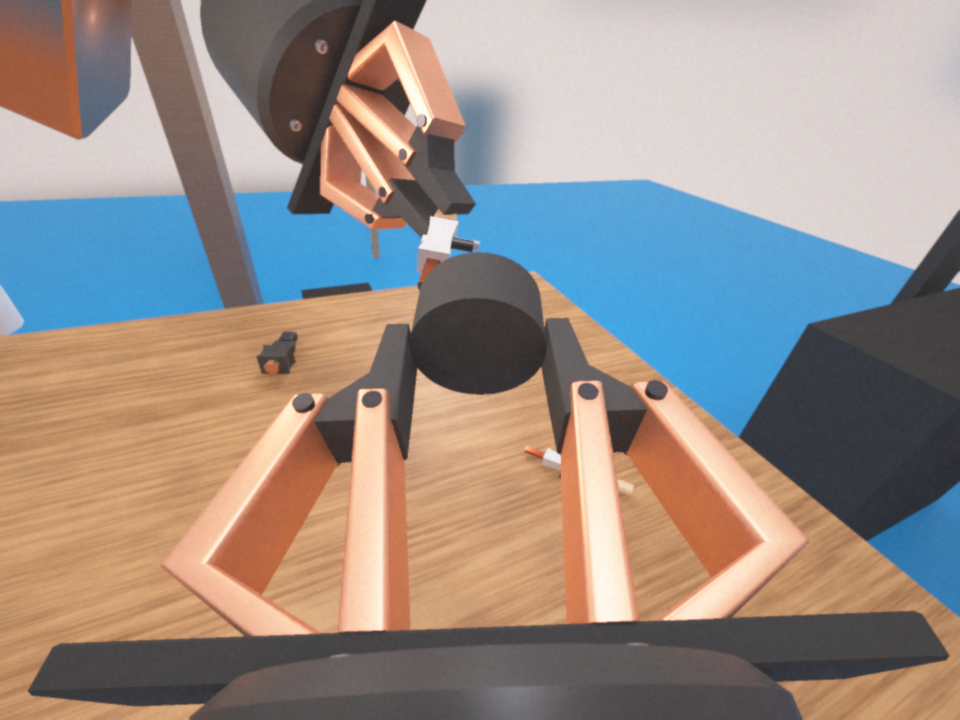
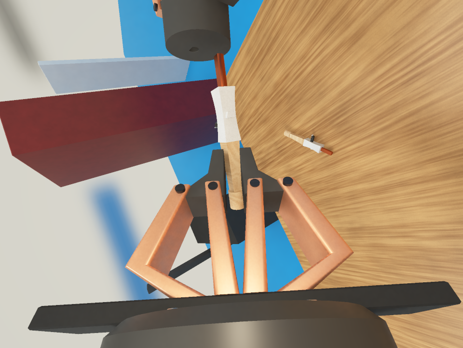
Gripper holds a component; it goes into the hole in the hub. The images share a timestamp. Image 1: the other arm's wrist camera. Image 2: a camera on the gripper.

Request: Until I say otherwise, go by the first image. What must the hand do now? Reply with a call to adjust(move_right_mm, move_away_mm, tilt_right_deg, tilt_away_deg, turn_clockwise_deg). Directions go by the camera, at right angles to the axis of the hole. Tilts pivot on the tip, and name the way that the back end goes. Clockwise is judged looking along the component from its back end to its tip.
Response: adjust(20.5, -5.7, -3, -5, 10)
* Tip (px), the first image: (425, 286)
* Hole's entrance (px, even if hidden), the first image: (490, 300)
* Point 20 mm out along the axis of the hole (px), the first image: (490, 263)
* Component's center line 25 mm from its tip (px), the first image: (436, 251)
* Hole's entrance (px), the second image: (193, 49)
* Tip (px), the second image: (218, 55)
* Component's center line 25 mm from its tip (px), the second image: (224, 105)
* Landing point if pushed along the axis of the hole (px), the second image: (216, 32)
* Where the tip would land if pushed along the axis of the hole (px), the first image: (421, 307)
